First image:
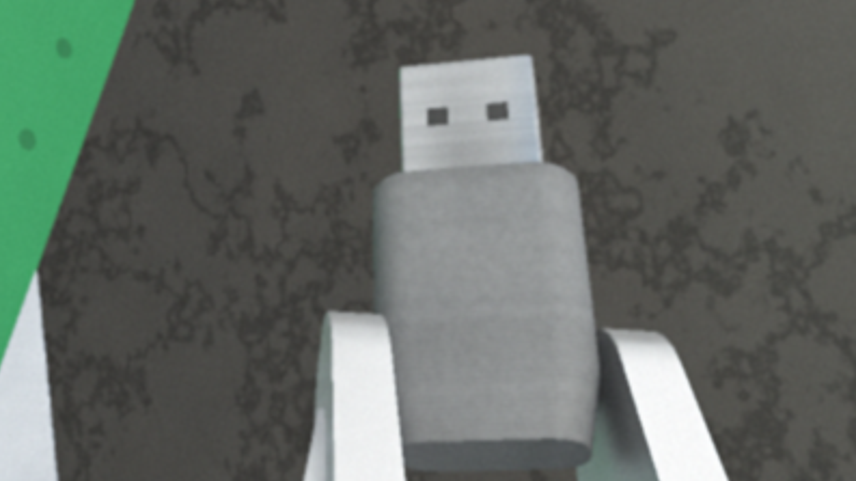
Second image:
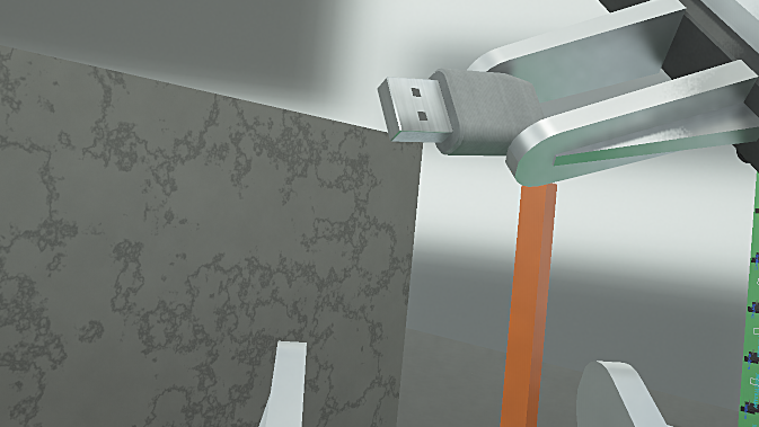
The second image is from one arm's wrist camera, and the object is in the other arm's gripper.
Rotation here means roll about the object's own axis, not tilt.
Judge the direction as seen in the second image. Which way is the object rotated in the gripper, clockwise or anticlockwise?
Clockwise

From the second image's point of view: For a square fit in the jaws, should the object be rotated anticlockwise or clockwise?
Anticlockwise
